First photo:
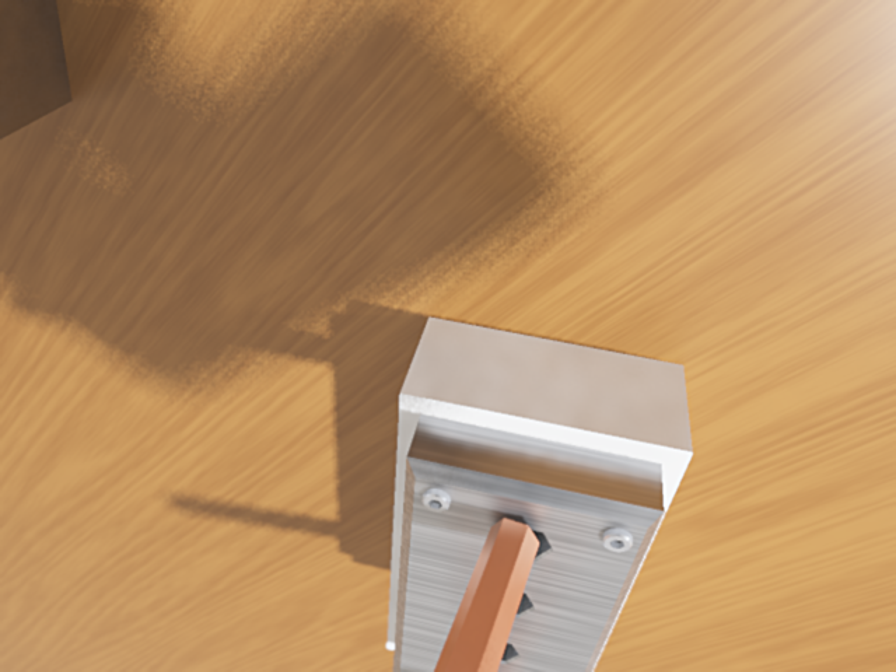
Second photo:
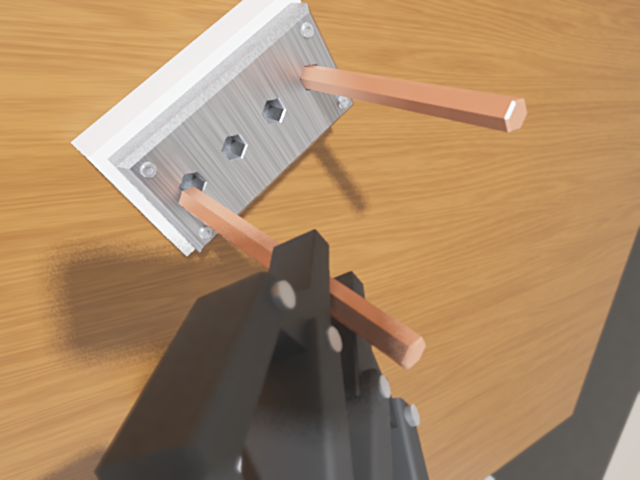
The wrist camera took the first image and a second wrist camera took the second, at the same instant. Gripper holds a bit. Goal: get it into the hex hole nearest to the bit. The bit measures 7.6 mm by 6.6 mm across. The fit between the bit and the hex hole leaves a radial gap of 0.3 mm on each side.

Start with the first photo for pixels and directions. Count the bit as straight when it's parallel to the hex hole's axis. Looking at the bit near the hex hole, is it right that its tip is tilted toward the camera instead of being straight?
Yes

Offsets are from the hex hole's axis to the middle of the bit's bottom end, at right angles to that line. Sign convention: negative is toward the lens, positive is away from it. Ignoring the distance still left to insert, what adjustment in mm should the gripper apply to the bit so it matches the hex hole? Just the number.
3.5

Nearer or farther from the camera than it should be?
nearer

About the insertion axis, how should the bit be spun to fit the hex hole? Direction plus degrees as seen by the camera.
CW 4°

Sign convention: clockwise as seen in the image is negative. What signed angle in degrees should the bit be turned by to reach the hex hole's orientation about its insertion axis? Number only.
-4

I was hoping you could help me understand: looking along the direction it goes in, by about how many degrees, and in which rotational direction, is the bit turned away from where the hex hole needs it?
4° counterclockwise

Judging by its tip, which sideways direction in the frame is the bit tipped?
Right

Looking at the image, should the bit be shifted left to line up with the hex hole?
No

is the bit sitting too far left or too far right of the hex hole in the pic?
too far left
